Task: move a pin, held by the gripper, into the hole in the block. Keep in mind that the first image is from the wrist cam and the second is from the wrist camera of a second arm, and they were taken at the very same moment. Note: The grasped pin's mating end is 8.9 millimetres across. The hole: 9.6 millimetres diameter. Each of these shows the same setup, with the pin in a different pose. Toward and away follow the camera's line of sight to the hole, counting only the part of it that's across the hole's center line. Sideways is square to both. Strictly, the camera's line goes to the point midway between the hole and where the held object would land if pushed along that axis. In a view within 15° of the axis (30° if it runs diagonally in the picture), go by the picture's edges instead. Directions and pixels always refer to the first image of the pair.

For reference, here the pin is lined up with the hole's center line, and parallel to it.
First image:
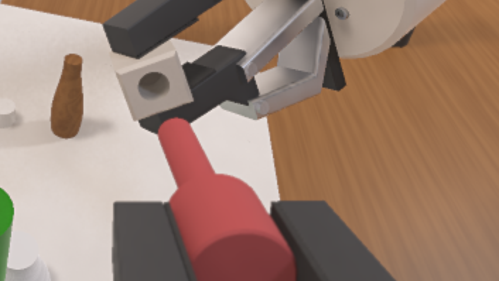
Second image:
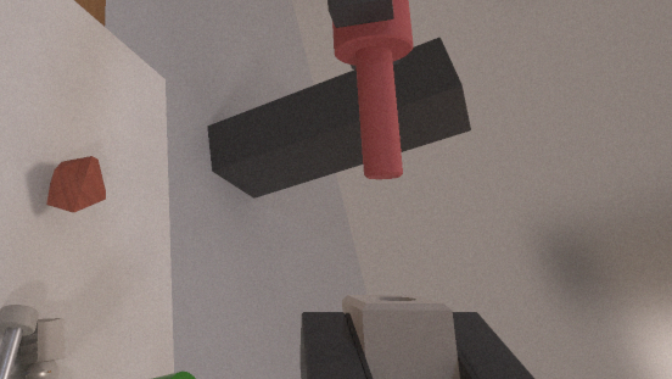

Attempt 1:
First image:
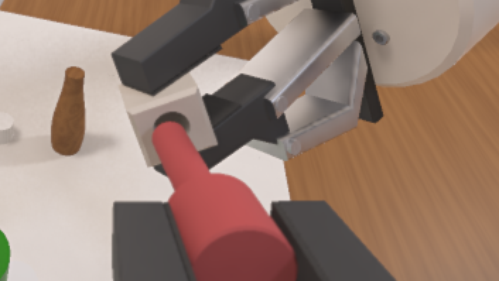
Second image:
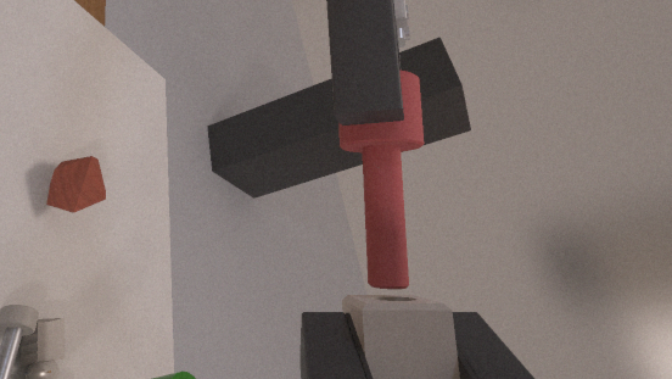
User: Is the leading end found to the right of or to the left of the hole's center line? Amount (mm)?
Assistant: Left, 2 mm
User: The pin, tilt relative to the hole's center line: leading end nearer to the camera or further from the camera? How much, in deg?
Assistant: Further, 1°
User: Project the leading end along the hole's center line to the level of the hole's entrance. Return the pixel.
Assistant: (166, 131)

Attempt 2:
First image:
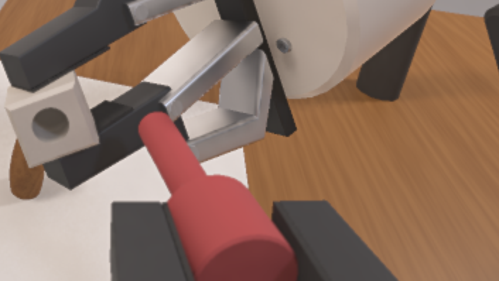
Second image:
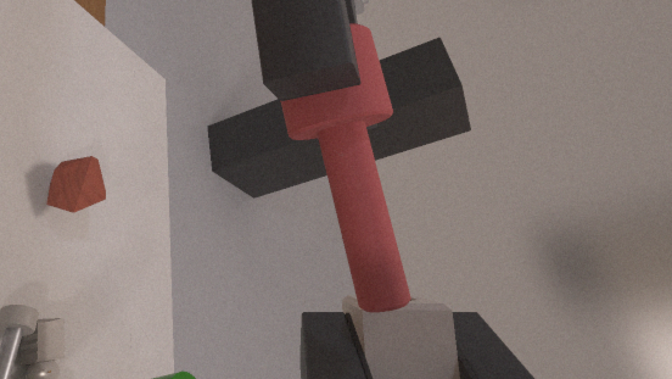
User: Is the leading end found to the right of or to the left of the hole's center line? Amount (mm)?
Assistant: Right, 25 mm
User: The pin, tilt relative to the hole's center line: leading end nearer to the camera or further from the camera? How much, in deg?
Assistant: Nearer, 11°
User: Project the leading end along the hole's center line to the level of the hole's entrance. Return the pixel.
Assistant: (153, 124)

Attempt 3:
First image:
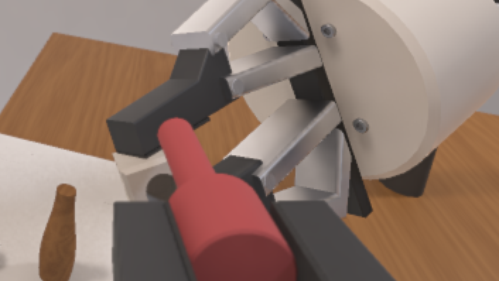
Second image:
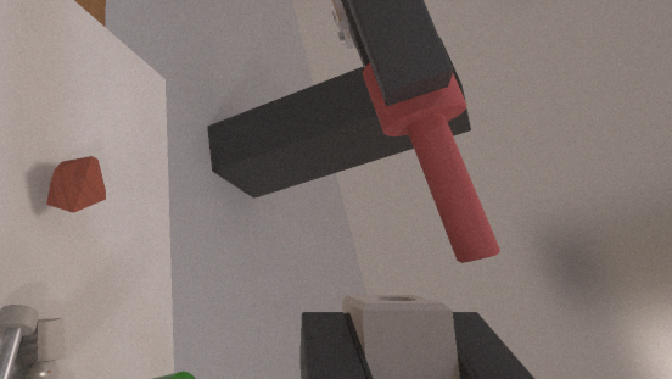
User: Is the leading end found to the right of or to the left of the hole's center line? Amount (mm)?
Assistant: Right, 1 mm
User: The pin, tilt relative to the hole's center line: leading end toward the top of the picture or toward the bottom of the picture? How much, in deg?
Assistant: Up, 14°
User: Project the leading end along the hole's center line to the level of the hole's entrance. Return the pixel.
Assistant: (166, 123)

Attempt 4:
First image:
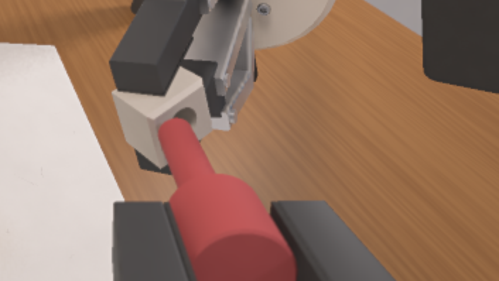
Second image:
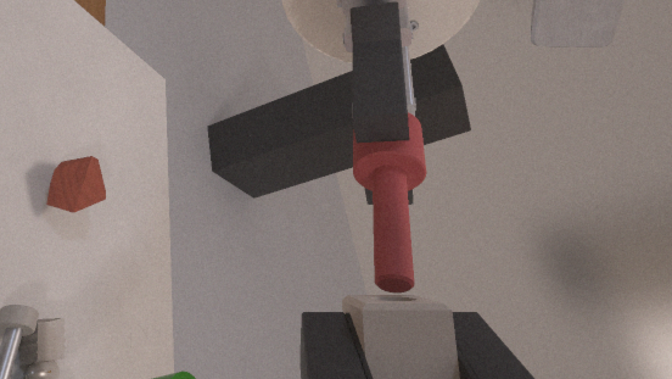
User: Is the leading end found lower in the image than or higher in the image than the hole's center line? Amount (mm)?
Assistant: Lower, 3 mm
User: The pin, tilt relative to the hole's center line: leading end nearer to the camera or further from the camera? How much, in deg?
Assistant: Further, 24°
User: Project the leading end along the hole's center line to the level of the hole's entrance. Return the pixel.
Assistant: (168, 128)

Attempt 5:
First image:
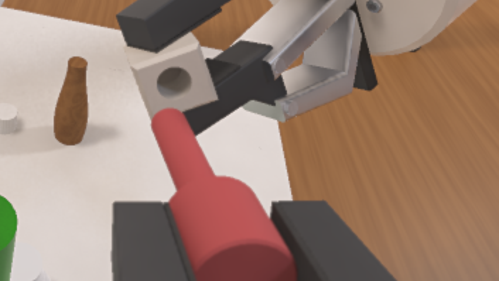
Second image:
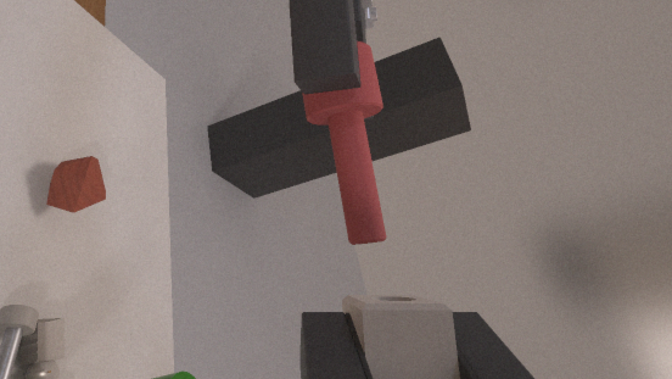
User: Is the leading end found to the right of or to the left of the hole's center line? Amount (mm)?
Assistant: Left, 6 mm
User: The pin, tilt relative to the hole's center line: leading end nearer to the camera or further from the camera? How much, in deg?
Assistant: Nearer, 7°
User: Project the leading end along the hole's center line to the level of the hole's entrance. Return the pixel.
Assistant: (157, 100)
